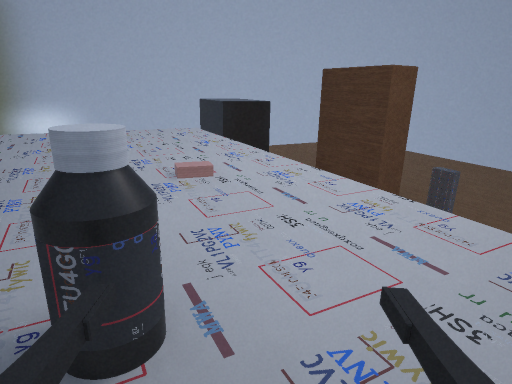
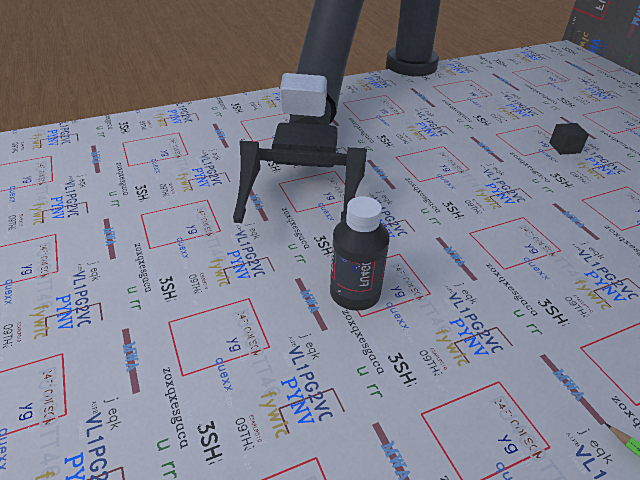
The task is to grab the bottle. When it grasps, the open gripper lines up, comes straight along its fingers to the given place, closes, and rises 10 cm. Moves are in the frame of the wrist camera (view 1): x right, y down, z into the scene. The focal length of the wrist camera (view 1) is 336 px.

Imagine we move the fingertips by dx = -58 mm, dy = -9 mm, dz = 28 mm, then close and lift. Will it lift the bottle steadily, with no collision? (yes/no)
yes
